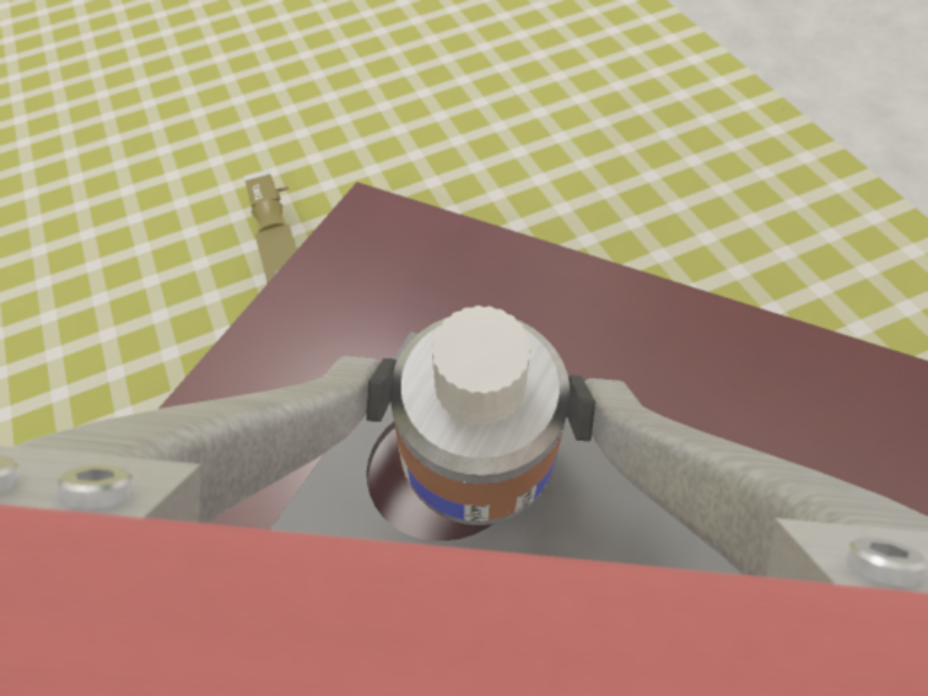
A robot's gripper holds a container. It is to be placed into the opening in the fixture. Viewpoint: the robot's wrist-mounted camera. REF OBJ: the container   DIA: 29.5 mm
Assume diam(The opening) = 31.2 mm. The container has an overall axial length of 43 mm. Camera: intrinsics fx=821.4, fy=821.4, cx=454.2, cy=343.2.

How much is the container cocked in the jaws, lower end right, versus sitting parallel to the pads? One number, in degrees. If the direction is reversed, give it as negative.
2

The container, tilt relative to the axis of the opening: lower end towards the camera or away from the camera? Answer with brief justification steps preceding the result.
If it were straight, the container would be seen about 31° from end-on
It's seen about 21° from end-on
Its back end leans 31 - 21 = 10° towards the camera, so its lower end points away from the camera
=> Away

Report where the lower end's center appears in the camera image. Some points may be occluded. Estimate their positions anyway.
(477, 453)

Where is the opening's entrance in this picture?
(444, 467)

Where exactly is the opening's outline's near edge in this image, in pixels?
(455, 539)

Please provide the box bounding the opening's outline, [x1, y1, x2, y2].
[366, 401, 524, 540]

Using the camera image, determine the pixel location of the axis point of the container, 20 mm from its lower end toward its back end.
(479, 411)

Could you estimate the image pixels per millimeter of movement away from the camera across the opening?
4.5

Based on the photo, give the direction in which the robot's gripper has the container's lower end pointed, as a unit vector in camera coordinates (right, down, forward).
[0.01, 0.49, 0.87]

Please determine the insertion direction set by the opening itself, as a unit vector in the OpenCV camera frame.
[0.09, 0.61, 0.78]

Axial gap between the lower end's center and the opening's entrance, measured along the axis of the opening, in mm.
2.3 mm

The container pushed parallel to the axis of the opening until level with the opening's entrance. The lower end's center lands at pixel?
(478, 459)
